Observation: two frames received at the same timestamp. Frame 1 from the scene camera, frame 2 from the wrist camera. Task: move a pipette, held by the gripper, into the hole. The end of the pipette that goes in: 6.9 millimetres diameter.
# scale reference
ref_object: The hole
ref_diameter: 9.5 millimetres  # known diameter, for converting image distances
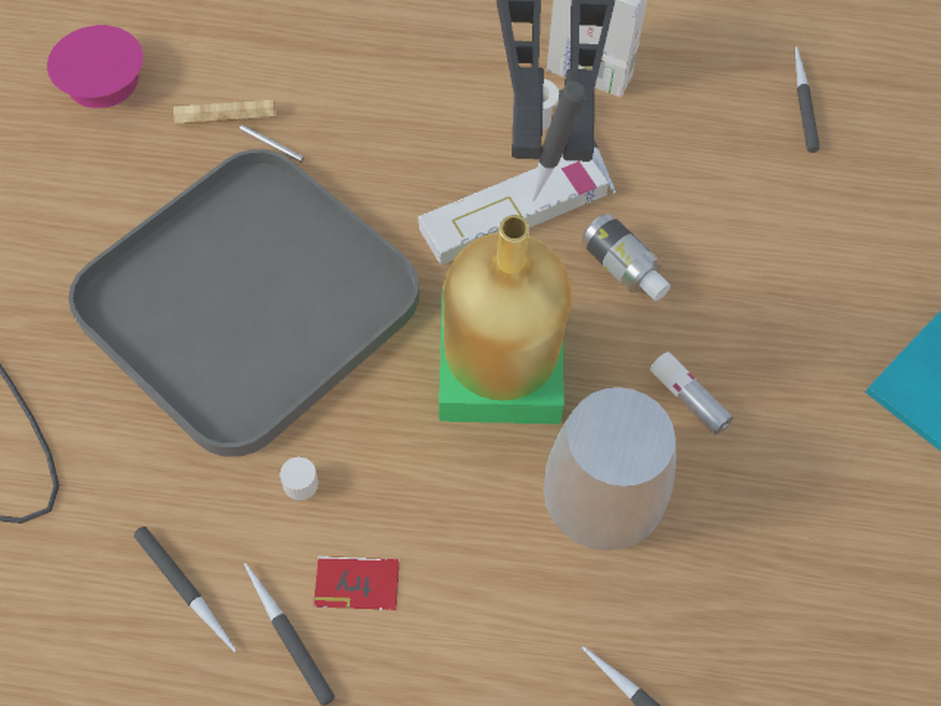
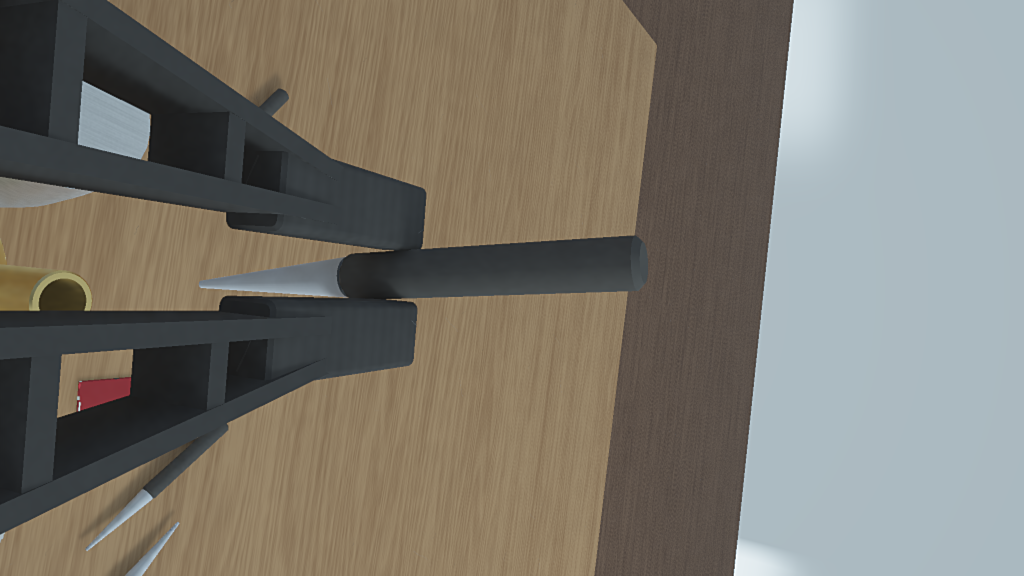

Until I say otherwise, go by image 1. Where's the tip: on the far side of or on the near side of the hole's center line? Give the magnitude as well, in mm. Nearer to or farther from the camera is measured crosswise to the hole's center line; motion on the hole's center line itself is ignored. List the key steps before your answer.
Image 1: tip at (533, 199), hole at (514, 228)
Image 2: tip at (201, 284), hole at (63, 302)
Let g be the gap along the axis, d the offset away from image 1's camera, and s the offset to the right in image 1
s ≈ 6.3 mm
In image 1 it looks 11.7 mm out along the axis: 0.42 g + 0.91 d - 0.01 s = 11.7
In image 2 it looks 20.5 mm out along the axis: 0.56 g - 0.83 d - 0.03 s = 20.5
Solving: g = 33.3 mm, d = -2.4 mm
Final answer: Near side, 2.4 mm
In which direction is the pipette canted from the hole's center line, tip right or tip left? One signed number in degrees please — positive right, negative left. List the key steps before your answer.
Tip at (533, 199)
50 mm back along its center line: (557, 137)
If it were straight, that would be at (541, 136)
The difference has a component of 15.5 px right
At about 2.85 px/mm, that's 15.5 / 2.85 = 5.4 mm
Its tail end leans asin(5.4 / 50) = 6° that way, so its tip points left
Final answer: -6
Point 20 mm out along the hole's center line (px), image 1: (516, 206)
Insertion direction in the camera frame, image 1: [-0.01, 0.33, 0.94]
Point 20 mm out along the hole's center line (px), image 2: (134, 311)
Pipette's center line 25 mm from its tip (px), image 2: (311, 278)
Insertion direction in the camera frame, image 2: [-0.92, -0.07, 0.38]
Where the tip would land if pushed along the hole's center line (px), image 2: (80, 272)
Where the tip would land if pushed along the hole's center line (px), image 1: (528, 235)
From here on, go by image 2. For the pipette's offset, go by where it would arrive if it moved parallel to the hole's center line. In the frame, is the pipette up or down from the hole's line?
It's up from the line in the frame.
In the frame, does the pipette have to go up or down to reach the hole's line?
It has to go down in the frame.
